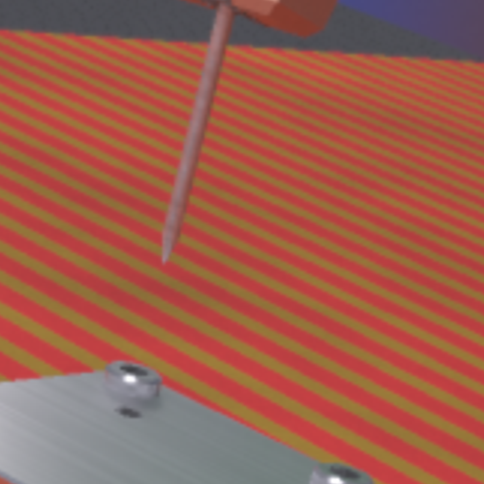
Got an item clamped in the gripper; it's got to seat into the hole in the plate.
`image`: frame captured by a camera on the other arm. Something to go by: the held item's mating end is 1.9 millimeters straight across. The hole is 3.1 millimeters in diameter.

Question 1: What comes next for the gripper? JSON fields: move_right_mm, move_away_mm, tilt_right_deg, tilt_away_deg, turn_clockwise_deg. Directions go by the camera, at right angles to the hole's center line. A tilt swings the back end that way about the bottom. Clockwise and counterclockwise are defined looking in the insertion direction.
{"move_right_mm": 0.0, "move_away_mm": -0.2, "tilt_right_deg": 0, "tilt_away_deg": -1, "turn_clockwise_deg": 0}
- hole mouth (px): (128,412)
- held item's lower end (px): (164,262)
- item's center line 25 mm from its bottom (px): (218,41)
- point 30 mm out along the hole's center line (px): (190,154)
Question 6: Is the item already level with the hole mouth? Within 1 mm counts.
no
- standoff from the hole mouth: 18 mm
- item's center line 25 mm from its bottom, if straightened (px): (216,42)
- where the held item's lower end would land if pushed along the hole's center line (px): (128,412)
